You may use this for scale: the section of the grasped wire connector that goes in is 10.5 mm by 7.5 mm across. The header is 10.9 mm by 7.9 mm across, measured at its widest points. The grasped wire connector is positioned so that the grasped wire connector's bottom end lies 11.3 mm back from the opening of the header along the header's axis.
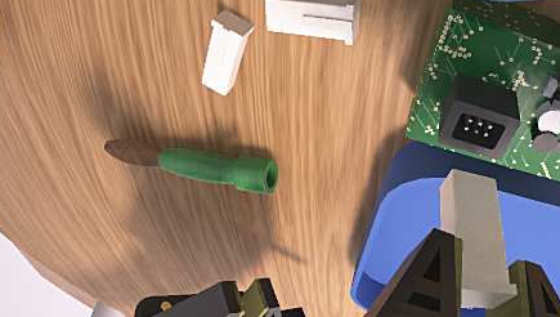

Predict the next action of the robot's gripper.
Tilt the grasped wire connector's back end 5 degrees left and 6 degrees toward the camera, pivoting on its leading end. Turn it 4 degrees counterclockwise, as seen from its back end. Move the grasped wire connector 0.0023 m right and 0.0052 m toward the camera. Then slide it straight in.
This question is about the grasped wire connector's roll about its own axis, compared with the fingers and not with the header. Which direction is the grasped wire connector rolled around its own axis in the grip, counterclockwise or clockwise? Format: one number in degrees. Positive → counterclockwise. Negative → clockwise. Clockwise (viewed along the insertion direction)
6
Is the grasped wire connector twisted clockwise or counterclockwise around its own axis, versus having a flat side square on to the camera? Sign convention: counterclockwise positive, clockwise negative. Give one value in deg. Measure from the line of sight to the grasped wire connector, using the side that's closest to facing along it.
-28
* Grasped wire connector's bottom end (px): (467, 183)
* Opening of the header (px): (478, 131)
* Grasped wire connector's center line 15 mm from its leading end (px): (472, 243)
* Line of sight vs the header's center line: 39 degrees
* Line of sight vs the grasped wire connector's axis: 53 degrees
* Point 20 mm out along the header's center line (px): (478, 197)
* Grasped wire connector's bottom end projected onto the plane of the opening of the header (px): (468, 148)
